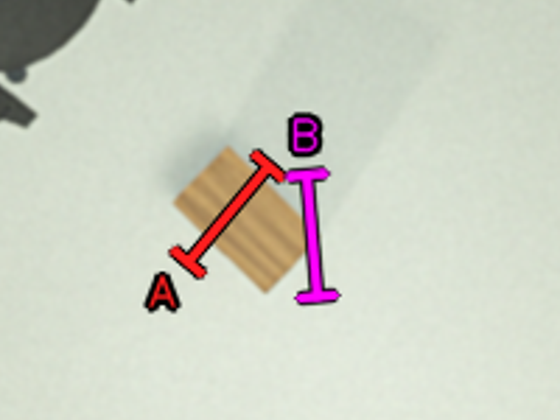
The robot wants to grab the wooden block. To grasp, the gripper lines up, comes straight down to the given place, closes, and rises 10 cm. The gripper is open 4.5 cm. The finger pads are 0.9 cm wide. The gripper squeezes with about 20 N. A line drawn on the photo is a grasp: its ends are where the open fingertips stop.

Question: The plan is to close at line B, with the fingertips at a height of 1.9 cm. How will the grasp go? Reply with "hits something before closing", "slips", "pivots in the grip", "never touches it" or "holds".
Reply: slips
